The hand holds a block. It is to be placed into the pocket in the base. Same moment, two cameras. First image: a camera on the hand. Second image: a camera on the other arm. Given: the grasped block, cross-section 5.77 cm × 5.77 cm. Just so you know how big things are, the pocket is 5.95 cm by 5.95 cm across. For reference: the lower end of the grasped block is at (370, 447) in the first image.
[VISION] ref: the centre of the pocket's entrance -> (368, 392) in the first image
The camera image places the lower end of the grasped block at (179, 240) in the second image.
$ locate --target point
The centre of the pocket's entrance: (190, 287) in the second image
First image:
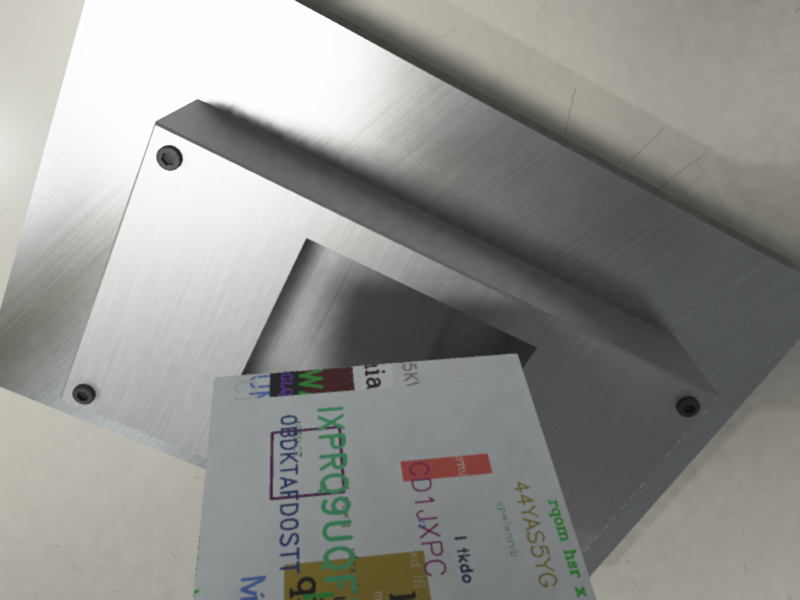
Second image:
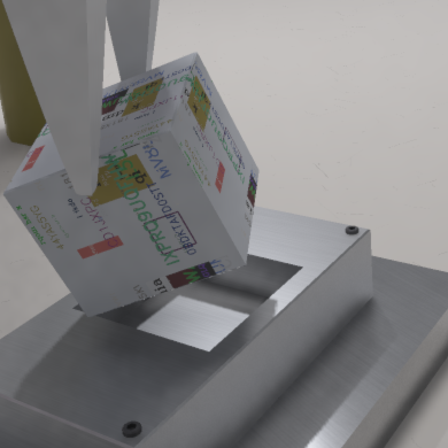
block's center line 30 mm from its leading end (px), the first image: (384, 583)
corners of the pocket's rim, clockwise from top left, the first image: (306, 237), (537, 347), (419, 518), (213, 433)
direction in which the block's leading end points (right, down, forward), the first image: [-0.11, -0.70, 0.70]
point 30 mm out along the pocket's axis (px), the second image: (182, 211)
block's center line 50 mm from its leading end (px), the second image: (109, 124)
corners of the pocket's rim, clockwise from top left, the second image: (72, 308), (176, 236), (303, 267), (209, 351)
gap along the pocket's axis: 19.7 mm
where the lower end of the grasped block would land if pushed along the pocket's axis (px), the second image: (185, 289)
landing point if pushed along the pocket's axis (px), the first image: (374, 398)
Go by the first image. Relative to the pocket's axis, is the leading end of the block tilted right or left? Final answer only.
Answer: left
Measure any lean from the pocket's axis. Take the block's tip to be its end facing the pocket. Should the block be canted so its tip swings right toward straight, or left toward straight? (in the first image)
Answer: Right
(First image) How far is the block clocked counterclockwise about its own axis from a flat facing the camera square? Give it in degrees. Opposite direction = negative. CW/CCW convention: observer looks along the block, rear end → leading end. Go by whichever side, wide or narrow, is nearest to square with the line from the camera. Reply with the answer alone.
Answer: -2.7
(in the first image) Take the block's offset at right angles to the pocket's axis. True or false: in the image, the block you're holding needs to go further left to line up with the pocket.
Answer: True
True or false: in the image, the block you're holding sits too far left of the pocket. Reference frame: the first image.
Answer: False
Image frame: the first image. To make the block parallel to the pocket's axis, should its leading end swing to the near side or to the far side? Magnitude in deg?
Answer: far side, 18.7 degrees
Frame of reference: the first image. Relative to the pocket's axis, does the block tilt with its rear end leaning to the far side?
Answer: yes
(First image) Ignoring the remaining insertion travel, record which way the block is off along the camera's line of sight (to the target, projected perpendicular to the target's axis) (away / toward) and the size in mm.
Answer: Away, 1.6 mm
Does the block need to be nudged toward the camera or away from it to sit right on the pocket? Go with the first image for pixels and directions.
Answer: Toward it
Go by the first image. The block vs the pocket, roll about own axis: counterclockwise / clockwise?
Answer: counterclockwise
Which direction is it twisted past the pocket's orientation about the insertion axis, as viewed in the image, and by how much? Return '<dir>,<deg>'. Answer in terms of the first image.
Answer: counterclockwise,26.8
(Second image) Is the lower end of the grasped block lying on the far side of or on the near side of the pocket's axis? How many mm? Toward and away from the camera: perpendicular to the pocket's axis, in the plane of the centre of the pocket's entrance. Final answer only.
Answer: near side, 1.1 mm
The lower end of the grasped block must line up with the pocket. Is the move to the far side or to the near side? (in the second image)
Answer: far side
